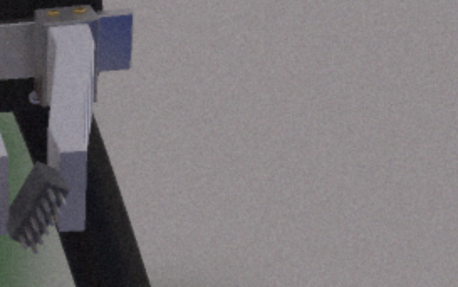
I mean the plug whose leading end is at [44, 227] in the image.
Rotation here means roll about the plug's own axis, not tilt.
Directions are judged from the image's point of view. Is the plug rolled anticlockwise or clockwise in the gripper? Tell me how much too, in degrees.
29° clockwise
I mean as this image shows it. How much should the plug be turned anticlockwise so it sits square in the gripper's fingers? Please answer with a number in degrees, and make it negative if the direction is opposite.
29
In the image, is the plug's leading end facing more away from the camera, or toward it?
toward
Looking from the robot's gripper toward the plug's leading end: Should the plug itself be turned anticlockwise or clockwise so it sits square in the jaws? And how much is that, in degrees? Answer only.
29° clockwise
